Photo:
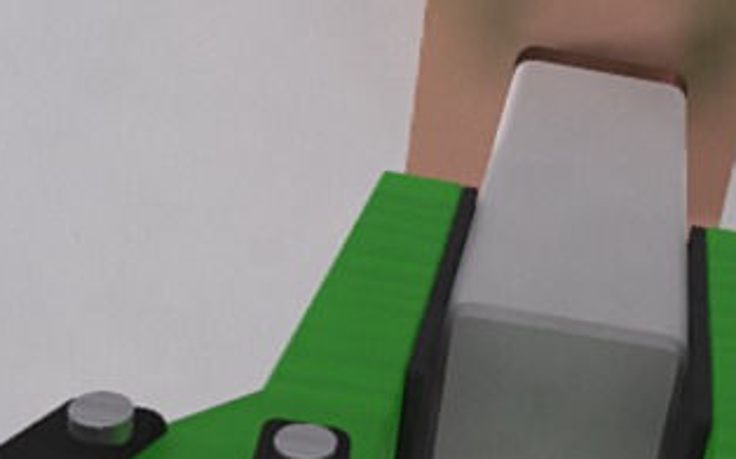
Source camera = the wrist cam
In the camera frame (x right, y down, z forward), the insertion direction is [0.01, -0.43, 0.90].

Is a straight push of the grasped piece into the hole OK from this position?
Yes. It's lined up and straight, so guide it straight in.

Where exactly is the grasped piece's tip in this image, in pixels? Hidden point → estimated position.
(589, 148)

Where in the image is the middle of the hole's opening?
(590, 137)

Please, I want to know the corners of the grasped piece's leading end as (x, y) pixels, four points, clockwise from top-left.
(523, 62), (680, 90), (651, 229), (501, 203)

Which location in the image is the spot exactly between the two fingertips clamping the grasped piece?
(569, 295)

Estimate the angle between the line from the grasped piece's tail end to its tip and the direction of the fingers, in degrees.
0.1

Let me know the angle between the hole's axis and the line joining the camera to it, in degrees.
23.6

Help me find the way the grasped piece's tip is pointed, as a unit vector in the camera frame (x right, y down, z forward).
[0.01, -0.43, 0.90]

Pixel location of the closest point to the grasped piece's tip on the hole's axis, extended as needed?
(589, 148)

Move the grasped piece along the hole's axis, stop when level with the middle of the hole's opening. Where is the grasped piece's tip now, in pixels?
(590, 137)

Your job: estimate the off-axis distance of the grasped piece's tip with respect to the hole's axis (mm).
0.0
